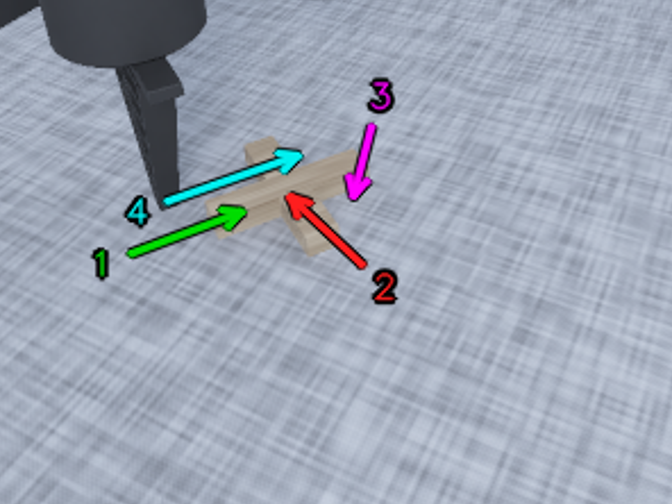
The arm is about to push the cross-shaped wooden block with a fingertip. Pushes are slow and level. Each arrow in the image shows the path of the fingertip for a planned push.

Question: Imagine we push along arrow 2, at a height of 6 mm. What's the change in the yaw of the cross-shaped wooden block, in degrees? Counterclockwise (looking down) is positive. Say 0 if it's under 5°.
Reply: 0
